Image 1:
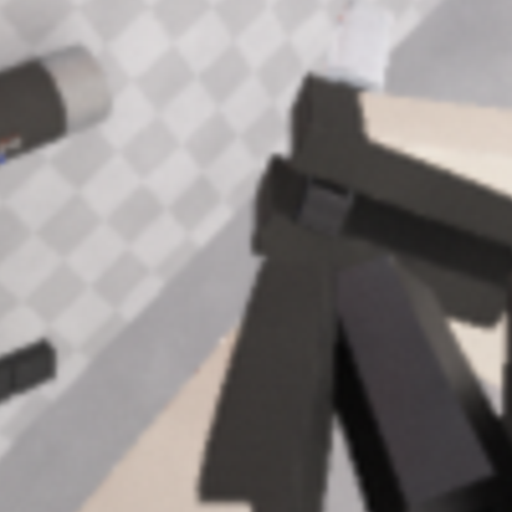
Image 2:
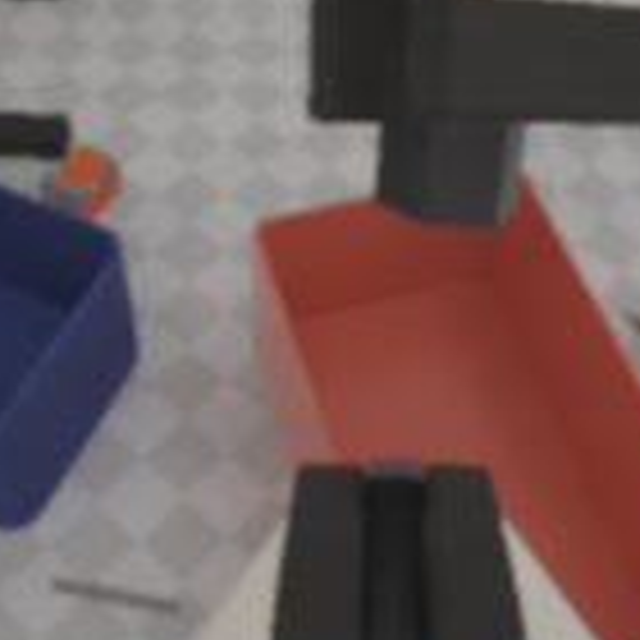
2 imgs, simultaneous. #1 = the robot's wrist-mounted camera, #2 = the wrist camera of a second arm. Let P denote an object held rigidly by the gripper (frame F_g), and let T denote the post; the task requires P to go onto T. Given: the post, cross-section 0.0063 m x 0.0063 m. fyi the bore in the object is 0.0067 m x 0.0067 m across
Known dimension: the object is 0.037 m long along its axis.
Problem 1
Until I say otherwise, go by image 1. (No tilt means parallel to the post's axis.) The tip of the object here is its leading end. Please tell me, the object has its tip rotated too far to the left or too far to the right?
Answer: Too far to the left.
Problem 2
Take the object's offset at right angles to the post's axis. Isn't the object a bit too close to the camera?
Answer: Yes
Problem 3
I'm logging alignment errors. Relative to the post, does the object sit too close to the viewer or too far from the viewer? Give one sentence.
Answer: It sits too close to the viewer.
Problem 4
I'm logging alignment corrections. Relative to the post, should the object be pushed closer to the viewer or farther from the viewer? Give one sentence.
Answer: It should be pushed farther from the viewer.
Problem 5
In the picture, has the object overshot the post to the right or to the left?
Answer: It has overshot to the right.
